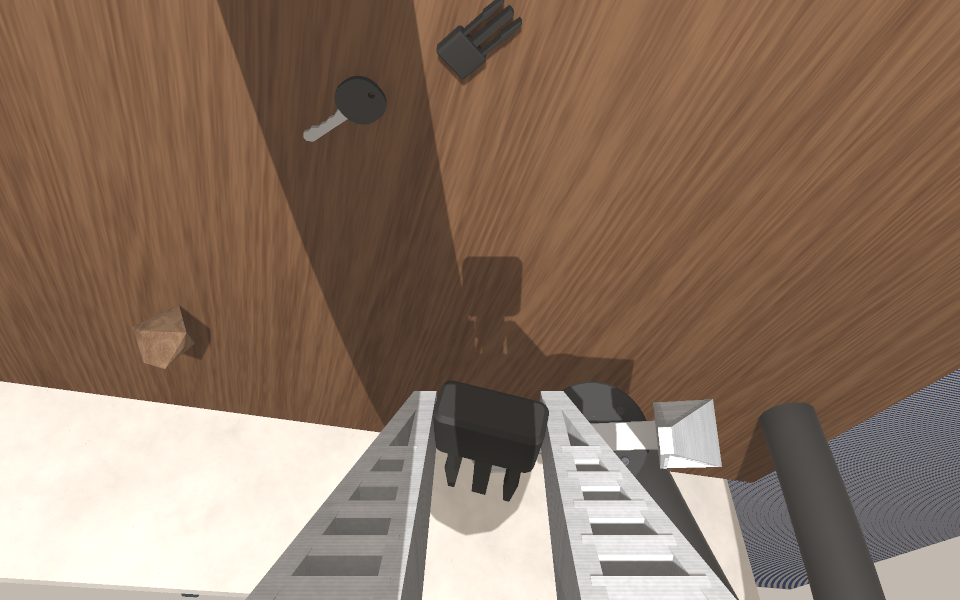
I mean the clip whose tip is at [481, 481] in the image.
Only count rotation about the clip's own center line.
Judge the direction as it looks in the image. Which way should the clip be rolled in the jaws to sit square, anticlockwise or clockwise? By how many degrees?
anticlockwise, 13.7°
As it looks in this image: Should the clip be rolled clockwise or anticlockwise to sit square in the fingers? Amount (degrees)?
anticlockwise, 13.7°
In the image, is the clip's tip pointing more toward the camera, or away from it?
away
